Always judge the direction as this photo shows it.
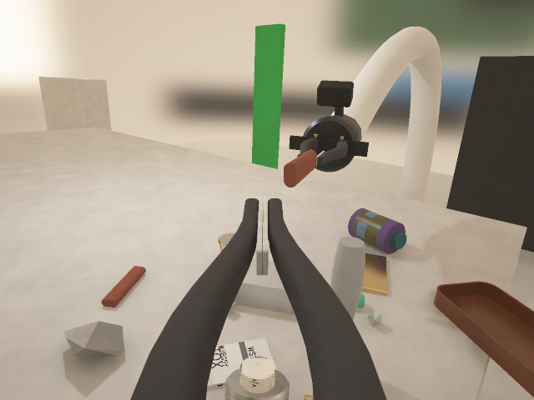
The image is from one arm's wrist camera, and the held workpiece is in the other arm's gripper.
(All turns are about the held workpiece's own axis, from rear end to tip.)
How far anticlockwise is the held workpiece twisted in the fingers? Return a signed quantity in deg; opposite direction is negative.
4.9
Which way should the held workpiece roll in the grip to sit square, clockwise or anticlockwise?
Clockwise
